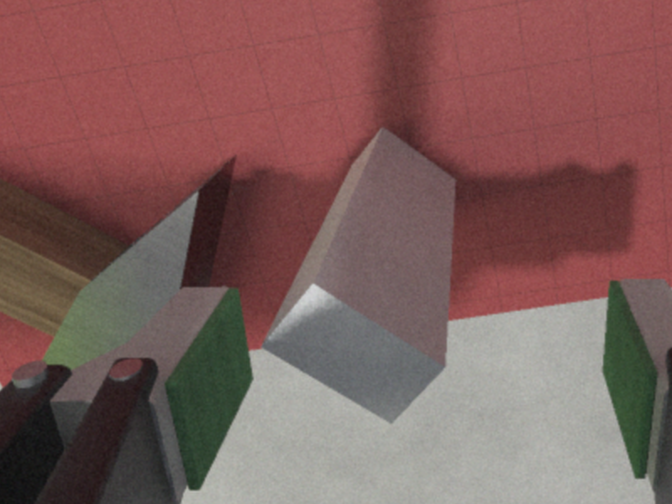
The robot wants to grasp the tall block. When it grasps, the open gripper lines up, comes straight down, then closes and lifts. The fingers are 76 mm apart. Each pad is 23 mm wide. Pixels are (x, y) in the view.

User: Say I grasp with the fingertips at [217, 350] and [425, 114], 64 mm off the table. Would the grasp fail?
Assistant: No.
